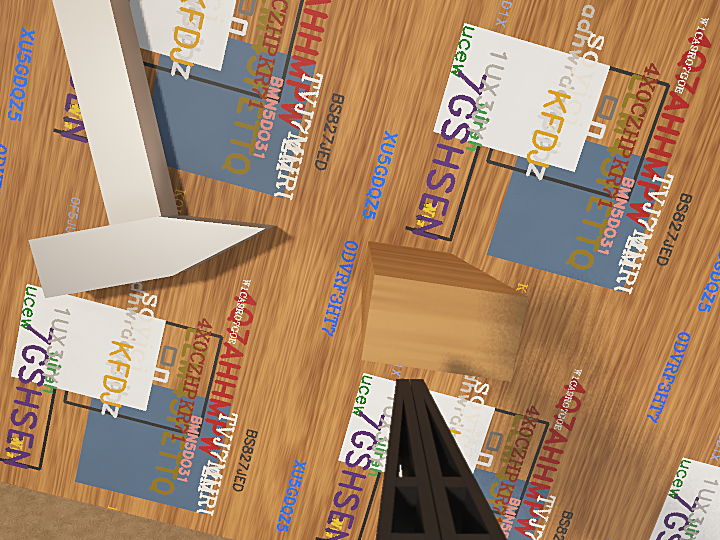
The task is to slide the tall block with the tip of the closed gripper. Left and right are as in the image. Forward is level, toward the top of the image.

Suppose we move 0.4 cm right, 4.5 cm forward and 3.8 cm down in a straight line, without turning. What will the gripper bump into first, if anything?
Nothing
